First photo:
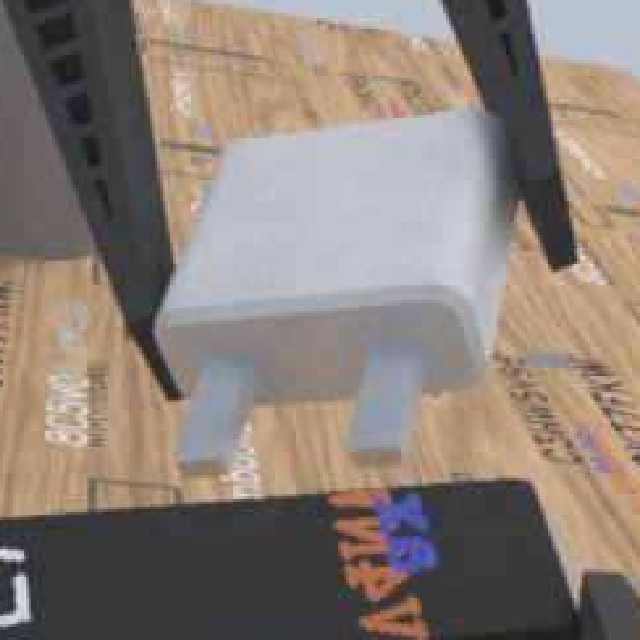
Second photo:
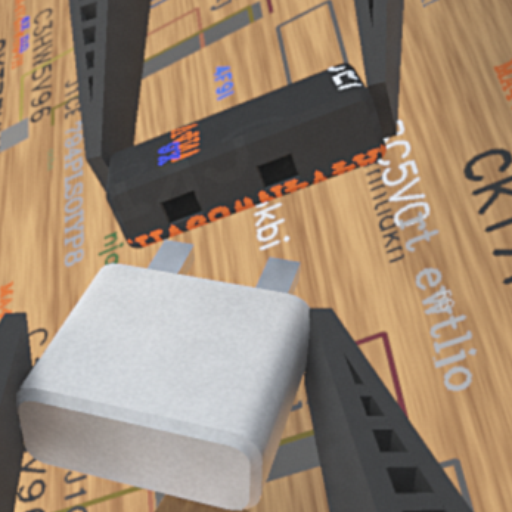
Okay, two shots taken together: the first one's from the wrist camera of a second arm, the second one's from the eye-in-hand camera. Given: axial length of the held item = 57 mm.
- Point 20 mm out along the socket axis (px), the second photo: x=236, y=230
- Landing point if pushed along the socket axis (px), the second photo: x=226, y=220
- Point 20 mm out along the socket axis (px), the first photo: x=260, y=412
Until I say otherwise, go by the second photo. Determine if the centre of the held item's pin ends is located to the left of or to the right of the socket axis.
Left
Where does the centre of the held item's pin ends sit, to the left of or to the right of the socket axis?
Left
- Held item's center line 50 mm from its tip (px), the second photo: x=146, y=425
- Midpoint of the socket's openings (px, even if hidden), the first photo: x=289, y=544
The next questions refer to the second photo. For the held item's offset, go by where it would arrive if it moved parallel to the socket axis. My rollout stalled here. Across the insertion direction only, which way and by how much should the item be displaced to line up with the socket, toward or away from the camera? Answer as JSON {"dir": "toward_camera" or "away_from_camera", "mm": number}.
{"dir": "toward_camera", "mm": 7.0}
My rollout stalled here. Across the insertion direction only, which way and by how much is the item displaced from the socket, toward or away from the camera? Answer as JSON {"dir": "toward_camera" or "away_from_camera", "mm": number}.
{"dir": "away_from_camera", "mm": 7.0}
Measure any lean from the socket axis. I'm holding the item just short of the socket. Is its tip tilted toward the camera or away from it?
Toward the camera.
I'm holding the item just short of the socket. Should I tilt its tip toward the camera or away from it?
Away from the camera.
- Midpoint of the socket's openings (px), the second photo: x=229, y=190
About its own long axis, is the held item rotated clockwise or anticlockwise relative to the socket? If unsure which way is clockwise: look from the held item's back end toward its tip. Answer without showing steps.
Clockwise
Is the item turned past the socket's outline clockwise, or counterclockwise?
clockwise
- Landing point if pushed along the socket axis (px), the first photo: x=311, y=579
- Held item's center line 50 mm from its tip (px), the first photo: x=360, y=202
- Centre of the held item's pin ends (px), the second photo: x=231, y=257
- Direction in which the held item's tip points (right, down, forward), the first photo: [-0.20, 0.77, -0.60]
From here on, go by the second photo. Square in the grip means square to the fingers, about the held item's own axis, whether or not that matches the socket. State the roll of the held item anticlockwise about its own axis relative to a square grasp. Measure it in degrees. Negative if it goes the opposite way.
1
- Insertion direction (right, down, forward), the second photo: [0.00, -0.54, 0.84]
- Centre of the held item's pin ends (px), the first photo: x=285, y=463
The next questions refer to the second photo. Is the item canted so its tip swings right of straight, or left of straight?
Right
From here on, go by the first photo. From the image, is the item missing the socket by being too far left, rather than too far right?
No
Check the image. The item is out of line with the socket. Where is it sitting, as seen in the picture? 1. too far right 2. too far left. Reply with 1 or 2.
1
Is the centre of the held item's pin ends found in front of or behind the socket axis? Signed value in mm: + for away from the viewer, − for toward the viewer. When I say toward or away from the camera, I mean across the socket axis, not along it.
7.0
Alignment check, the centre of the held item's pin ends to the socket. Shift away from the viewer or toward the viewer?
Toward
